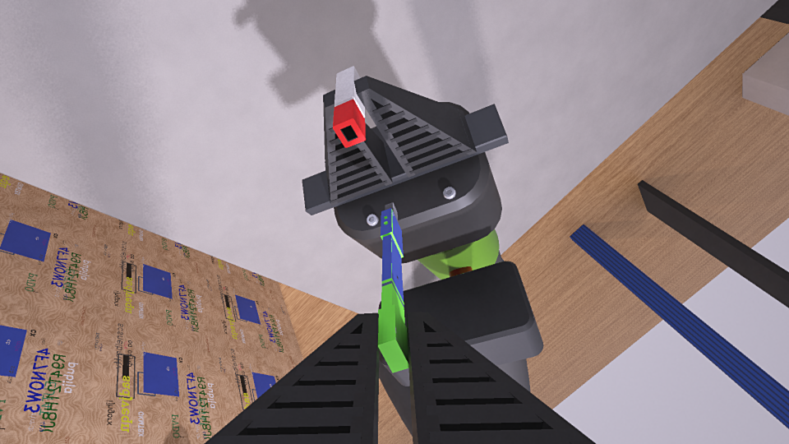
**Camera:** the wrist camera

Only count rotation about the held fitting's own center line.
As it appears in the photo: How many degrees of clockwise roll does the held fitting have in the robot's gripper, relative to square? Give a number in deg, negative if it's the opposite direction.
-21

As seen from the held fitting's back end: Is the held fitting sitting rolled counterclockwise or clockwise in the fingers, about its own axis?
Counterclockwise

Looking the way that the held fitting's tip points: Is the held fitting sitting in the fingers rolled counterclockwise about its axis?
Yes

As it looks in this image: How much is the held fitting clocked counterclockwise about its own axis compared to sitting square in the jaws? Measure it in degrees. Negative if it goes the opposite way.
21
